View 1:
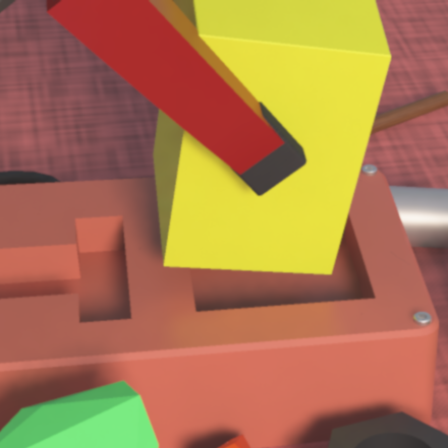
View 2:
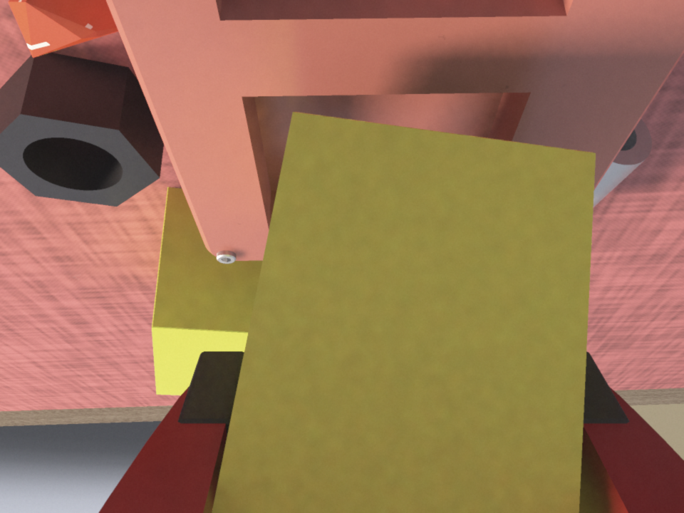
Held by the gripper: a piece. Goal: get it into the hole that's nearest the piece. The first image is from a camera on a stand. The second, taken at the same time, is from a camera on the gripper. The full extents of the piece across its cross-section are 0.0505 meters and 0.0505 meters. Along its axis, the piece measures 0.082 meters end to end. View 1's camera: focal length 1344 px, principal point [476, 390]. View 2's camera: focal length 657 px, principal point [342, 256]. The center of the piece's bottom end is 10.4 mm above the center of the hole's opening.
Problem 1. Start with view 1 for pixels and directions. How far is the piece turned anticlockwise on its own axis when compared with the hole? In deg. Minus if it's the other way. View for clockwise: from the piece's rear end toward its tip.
0

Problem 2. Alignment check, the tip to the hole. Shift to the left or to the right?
Right

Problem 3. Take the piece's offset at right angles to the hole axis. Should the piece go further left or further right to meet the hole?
right

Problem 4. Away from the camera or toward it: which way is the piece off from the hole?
away

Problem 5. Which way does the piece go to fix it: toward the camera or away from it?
Toward the camera, 7.3 mm.

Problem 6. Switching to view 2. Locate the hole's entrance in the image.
[378, 174]

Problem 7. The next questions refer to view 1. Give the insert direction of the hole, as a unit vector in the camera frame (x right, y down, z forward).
[-0.08, 0.77, 0.64]

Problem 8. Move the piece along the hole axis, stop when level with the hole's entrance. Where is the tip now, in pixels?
[241, 242]

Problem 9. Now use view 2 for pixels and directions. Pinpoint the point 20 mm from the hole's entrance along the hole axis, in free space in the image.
[383, 255]

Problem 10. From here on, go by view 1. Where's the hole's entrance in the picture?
[275, 254]

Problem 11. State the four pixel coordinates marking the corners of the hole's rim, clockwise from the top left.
[181, 213], [345, 204], [375, 298], [195, 312]

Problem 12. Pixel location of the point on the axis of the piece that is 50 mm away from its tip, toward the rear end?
[266, 84]

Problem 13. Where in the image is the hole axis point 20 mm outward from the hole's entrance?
[274, 200]

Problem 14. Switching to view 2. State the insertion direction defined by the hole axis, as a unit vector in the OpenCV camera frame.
[-0.02, -0.90, 0.44]

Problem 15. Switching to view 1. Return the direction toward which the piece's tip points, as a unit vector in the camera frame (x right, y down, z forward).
[-0.27, 0.65, 0.71]

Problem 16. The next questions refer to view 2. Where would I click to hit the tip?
[425, 190]

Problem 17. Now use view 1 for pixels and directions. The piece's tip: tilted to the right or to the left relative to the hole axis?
Left

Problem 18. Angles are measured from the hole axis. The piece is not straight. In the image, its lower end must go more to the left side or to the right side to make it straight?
right

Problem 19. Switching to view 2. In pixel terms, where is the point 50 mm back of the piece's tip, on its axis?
[392, 444]

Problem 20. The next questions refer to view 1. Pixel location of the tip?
[240, 214]

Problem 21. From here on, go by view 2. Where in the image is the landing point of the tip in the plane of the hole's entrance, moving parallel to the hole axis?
[421, 148]

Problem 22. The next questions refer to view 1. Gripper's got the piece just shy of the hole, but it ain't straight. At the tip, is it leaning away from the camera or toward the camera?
Away

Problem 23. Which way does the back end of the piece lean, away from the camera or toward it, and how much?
Toward the camera, 9 degrees.
